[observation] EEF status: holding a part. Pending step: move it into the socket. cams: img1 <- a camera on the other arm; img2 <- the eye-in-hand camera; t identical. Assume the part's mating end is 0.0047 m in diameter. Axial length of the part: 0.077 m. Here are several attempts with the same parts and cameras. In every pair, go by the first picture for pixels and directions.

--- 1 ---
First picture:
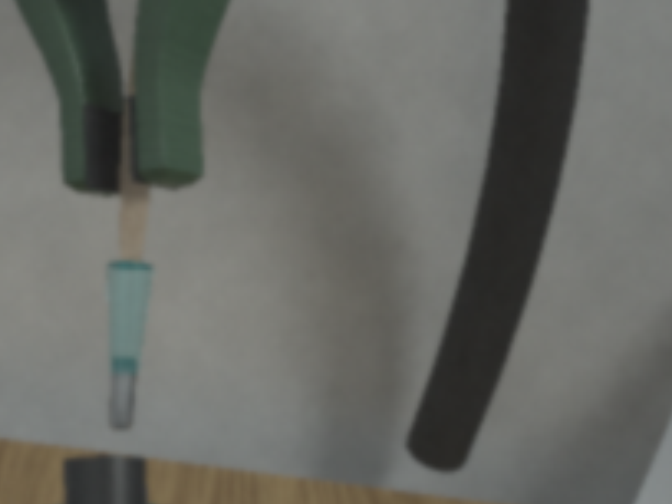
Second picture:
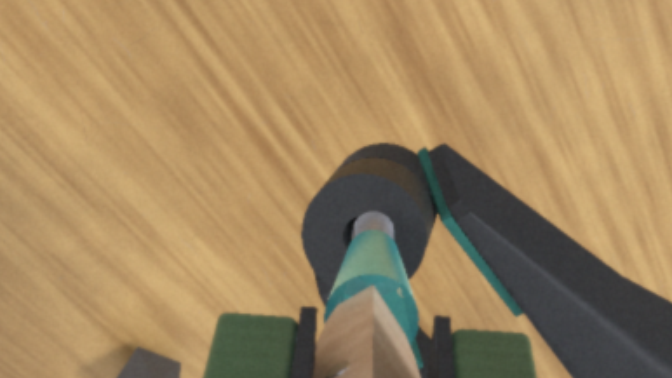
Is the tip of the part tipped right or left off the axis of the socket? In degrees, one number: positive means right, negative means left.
-4
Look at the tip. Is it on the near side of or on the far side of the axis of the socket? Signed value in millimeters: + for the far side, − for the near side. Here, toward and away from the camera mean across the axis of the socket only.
1.1
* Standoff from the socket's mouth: 5.7 mm

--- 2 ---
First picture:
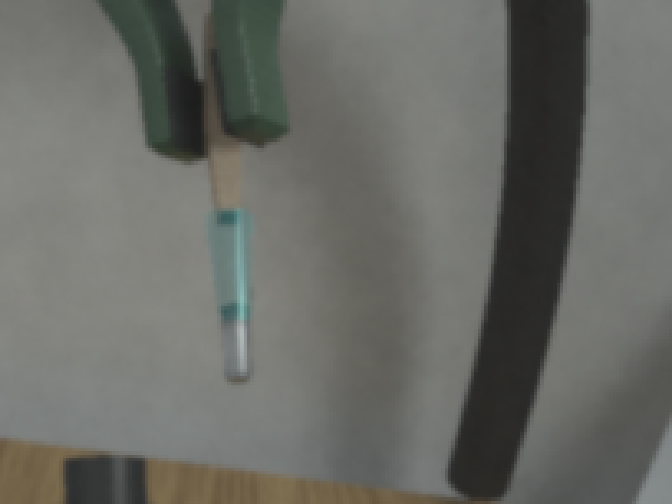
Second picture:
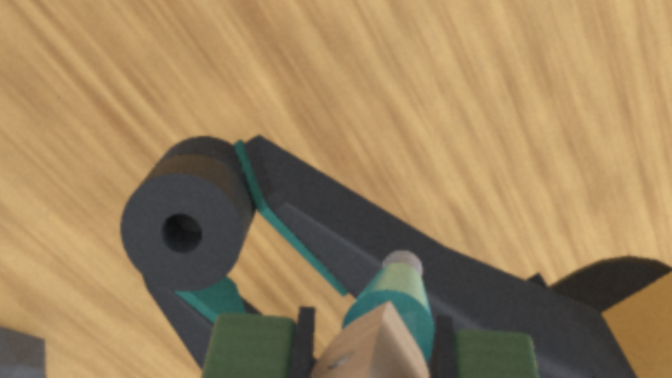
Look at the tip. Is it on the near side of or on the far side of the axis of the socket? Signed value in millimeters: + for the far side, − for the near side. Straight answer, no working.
-13.9
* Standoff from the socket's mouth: 11.6 mm

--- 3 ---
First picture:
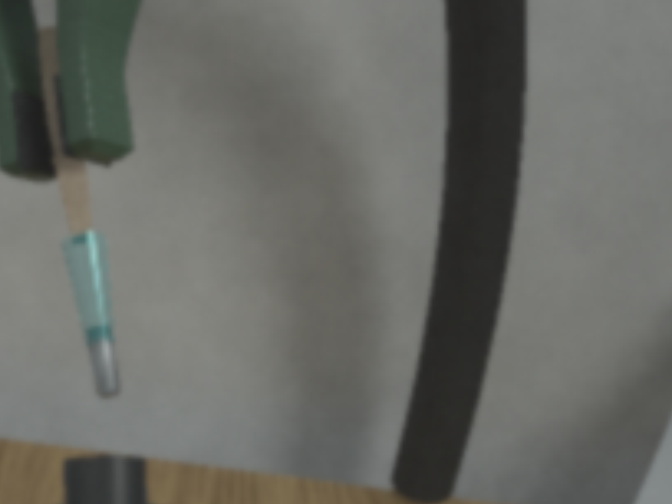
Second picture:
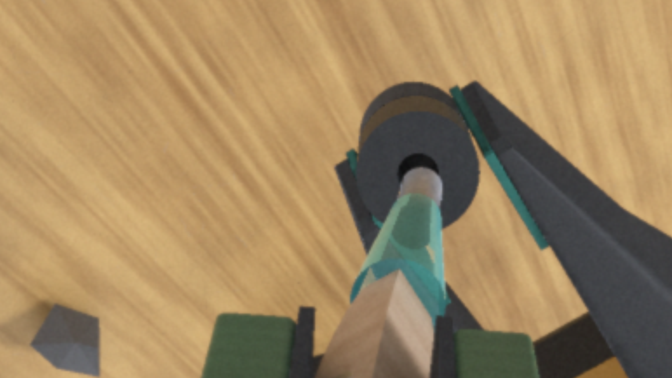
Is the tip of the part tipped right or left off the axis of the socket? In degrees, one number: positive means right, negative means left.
9
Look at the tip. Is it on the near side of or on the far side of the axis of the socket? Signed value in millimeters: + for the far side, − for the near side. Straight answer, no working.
1.3
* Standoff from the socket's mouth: 11.9 mm

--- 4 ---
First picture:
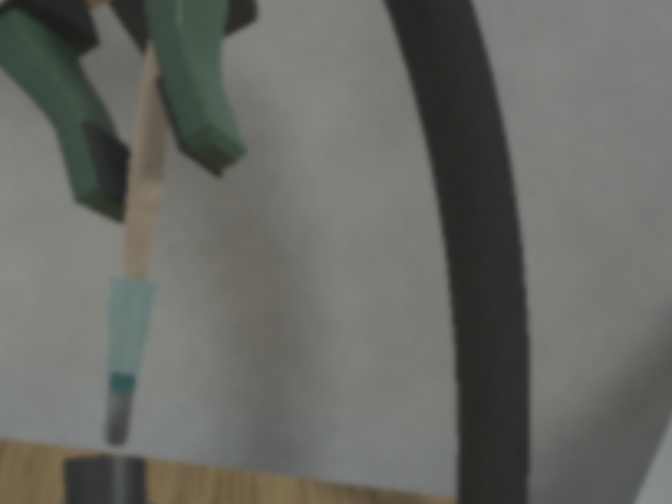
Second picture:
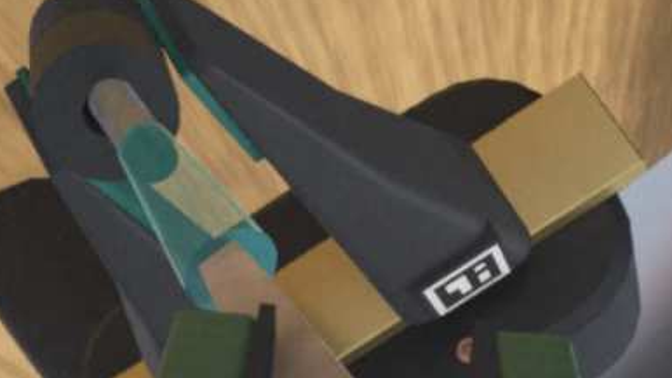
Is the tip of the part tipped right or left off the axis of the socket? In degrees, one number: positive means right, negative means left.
-7
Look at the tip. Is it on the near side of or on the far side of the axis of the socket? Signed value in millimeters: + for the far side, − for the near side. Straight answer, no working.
2.7
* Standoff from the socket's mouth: 3.1 mm

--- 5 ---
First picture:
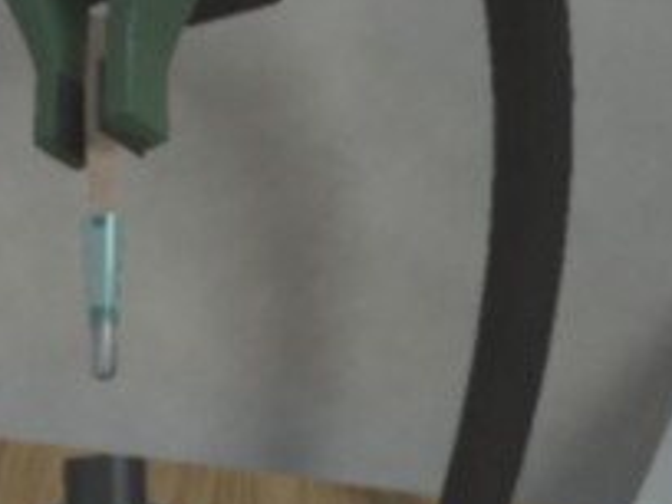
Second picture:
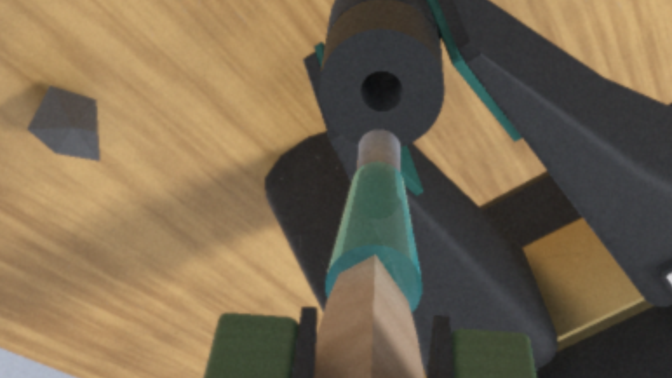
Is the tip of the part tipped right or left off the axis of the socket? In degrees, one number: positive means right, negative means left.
0
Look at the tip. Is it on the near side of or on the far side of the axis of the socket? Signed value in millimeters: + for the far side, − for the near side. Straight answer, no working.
-0.1
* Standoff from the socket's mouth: 15.2 mm
